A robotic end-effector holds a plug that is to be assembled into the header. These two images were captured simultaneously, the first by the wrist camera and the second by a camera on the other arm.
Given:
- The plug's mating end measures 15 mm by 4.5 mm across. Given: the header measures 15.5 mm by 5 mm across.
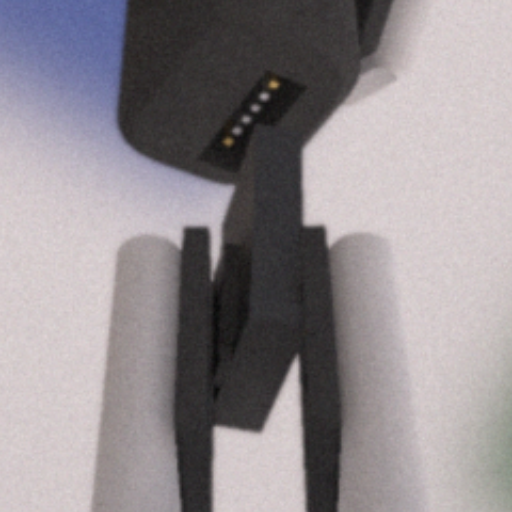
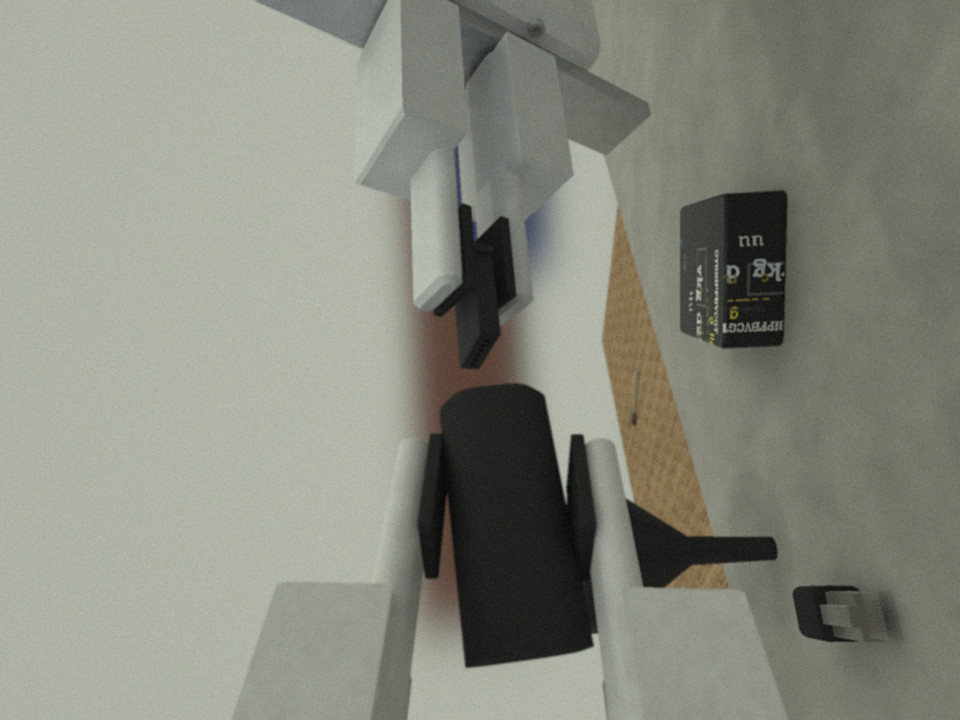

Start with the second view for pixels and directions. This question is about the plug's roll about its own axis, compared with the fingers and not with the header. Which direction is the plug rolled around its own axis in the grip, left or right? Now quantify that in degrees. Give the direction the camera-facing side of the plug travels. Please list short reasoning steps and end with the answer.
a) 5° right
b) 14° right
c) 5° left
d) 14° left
Across its tip, its midline runs from (469, 352) to (489, 353)
Square in the fingers, that would run from (470, 350) to (488, 354)
So it's rolled about 14° left
=> d
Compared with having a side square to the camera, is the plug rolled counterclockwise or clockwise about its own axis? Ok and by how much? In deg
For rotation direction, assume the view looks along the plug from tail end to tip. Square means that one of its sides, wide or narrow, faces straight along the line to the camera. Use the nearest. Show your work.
Across its tip, its midline runs from (469, 352) to (489, 353)
Square to the camera, that would run from (468, 353) to (490, 351)
So it's rolled about 20° counterclockwise
=> 20° counterclockwise
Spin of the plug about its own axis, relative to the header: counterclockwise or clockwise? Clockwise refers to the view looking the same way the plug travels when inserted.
Counterclockwise
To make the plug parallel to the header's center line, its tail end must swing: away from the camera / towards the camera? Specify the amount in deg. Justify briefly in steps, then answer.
Tip at (479, 352)
10 mm back along its center line: (475, 313)
If it were straight, that would be at (473, 313)
The difference has a component of 0.2 px away from the camera
At about 2.5 px/mm, that's 0.2 / 2.5 = 0.1 mm
Its tail end leans asin(0.1 / 10) = 1° that way, so its tip points towards the camera
=> 1° towards
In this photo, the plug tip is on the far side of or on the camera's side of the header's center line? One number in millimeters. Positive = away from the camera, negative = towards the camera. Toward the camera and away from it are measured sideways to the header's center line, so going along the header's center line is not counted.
-4.4
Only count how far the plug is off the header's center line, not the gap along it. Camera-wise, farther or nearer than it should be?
Nearer
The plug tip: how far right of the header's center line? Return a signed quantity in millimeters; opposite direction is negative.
2.0
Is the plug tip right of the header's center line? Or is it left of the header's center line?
Right
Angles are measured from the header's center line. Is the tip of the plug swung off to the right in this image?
No.
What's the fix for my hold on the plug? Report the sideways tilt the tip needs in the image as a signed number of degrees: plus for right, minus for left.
2°
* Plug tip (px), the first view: (260, 178)
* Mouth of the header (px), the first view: (250, 124)
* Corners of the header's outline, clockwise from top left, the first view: (266, 70), (308, 86), (236, 173), (196, 159)
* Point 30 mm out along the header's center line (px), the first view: (254, 368)
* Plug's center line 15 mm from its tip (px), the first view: (257, 304)
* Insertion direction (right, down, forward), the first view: [0.02, -0.68, 0.73]
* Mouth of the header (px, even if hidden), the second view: (478, 413)
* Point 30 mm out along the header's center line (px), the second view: (462, 294)
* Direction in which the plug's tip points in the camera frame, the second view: [0.09, 0.87, -0.48]
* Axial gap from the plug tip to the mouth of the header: 11.7 mm
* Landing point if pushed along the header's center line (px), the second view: (486, 403)
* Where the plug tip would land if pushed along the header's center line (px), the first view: (258, 92)
